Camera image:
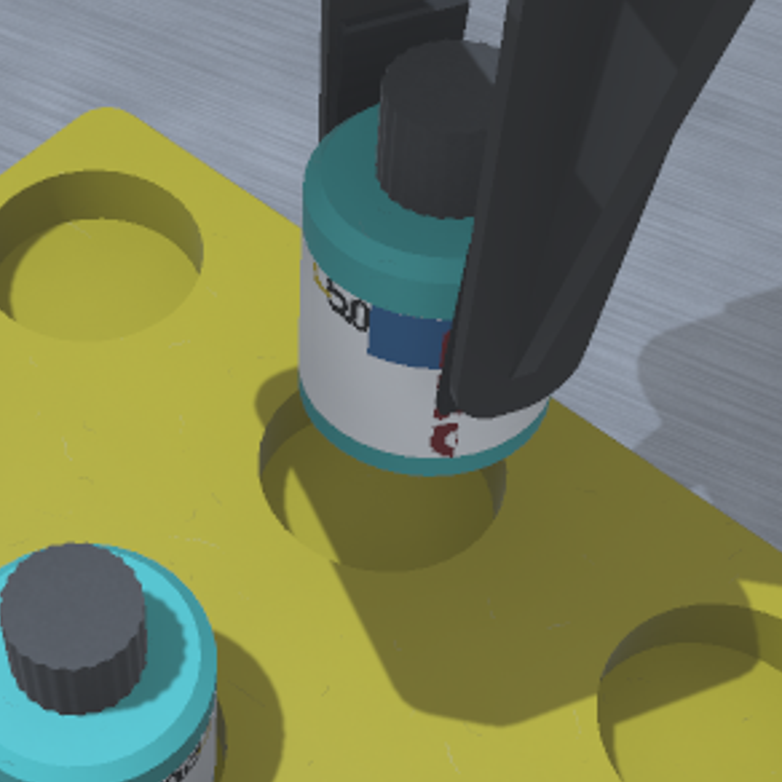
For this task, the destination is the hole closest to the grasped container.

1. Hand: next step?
Swing the grasped container's top 3° right and 5° towards the camera, pivoting on its leading end. Shift the grasped container 4 mm left and 2 mm away from the camera. Then slide it straight in.
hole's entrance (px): (381, 465)
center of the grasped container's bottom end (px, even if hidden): (422, 390)
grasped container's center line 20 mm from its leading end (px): (434, 281)
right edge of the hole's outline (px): (505, 487)
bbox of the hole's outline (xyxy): [258, 367, 506, 571]
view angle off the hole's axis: 35°
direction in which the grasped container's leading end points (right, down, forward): [0.06, 0.60, 0.80]
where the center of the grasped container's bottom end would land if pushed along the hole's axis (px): (403, 481)
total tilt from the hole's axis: 6°
